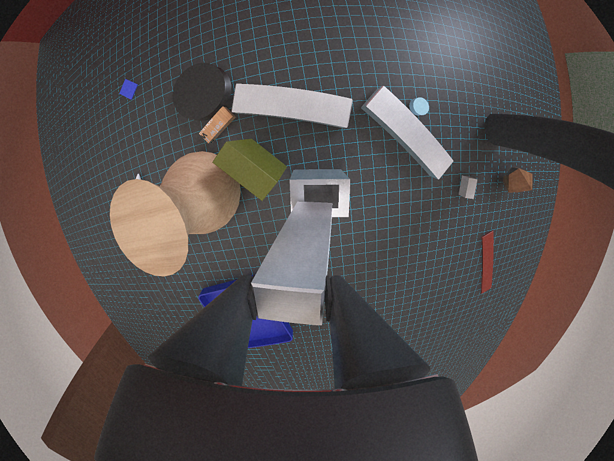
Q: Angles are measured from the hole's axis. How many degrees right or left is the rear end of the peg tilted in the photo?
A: 7° left.
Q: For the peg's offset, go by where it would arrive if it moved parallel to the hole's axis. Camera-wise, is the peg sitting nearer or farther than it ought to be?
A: farther
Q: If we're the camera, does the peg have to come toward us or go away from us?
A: toward us
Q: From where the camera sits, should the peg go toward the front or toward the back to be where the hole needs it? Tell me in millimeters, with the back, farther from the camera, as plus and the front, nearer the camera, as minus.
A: -14 mm
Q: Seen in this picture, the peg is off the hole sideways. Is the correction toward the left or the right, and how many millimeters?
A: Toward the right, 9 mm
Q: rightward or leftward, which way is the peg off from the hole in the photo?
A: leftward
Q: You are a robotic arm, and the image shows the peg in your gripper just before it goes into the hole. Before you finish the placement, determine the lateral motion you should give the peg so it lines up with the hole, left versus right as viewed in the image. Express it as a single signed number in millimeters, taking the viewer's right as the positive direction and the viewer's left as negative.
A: +9 mm
